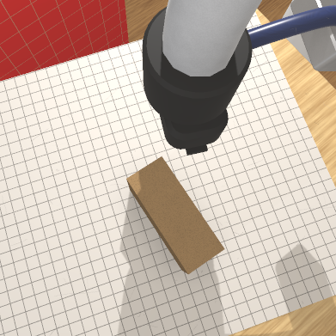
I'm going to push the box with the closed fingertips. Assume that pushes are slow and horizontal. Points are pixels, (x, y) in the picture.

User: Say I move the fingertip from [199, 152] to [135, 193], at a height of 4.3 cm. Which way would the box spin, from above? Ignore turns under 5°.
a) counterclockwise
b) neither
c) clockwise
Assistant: a

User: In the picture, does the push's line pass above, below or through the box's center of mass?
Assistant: Above it

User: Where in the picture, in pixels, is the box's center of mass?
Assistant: [172, 216]

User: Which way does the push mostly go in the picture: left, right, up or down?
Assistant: left
